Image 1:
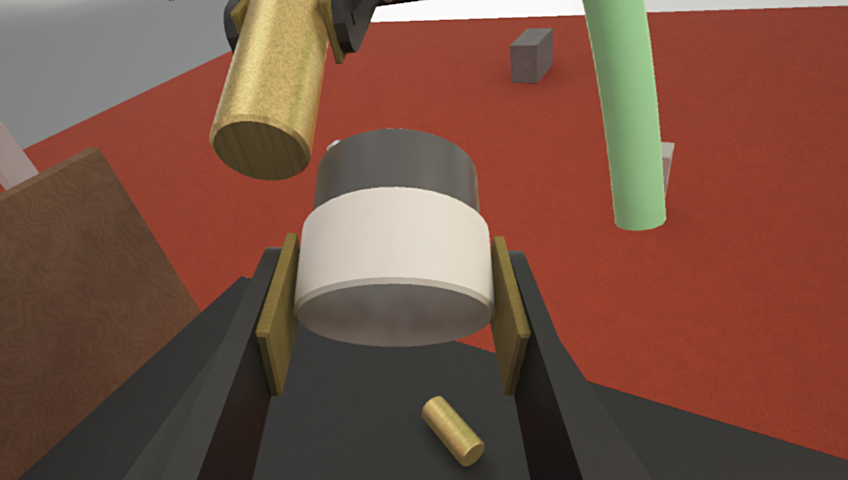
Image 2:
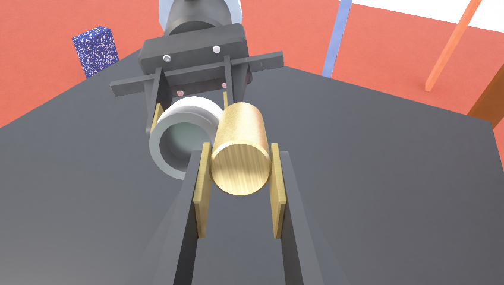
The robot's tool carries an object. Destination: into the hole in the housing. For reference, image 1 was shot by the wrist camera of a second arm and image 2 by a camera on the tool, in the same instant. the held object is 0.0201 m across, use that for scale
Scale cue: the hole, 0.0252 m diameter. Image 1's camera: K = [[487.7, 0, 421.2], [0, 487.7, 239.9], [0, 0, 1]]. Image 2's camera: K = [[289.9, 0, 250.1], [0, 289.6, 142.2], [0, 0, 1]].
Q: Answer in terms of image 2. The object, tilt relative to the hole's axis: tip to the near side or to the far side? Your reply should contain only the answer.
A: Near side
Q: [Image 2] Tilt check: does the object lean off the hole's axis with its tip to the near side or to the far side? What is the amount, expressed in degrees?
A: 3° to the near side
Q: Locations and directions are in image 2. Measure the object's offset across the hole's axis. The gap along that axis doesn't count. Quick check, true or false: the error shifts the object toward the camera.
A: True
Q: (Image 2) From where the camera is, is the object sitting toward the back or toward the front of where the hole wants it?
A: front
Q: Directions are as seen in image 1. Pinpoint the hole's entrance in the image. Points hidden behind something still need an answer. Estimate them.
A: (397, 180)
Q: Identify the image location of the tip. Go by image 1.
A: (260, 153)
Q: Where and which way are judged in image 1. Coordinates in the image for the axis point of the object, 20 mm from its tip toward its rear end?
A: (275, 85)
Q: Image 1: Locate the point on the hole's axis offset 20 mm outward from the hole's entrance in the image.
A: (398, 111)
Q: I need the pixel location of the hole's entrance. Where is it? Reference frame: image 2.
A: (186, 147)
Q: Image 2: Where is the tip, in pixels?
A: (241, 122)
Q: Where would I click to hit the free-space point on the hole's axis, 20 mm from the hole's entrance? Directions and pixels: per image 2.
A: (177, 164)
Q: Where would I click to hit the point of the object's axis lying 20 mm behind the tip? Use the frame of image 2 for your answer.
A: (241, 138)
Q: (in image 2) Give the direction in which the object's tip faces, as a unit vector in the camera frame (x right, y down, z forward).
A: [-0.02, -0.38, 0.92]
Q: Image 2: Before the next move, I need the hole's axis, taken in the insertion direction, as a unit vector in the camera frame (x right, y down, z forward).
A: [-0.03, -0.32, 0.95]
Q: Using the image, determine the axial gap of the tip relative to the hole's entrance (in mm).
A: 0.7
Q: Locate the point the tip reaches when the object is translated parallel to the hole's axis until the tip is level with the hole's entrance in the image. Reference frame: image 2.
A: (241, 122)
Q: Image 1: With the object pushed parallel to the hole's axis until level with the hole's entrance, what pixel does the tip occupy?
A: (259, 155)
